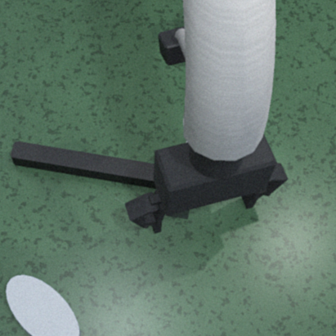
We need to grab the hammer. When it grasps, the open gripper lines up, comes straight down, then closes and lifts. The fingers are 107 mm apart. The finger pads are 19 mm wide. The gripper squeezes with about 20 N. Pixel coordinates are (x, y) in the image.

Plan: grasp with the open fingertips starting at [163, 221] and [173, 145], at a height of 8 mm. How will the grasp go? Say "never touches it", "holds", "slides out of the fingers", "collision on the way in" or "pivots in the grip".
holds
